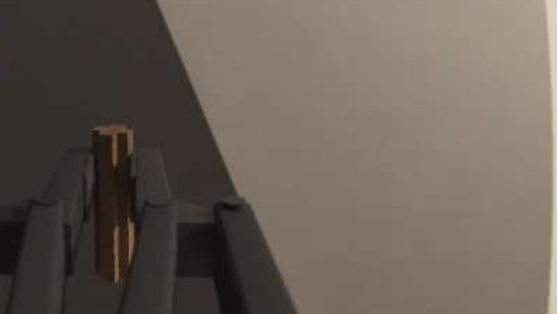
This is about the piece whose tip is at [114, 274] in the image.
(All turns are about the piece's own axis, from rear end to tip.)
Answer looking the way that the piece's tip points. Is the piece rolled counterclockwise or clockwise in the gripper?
clockwise
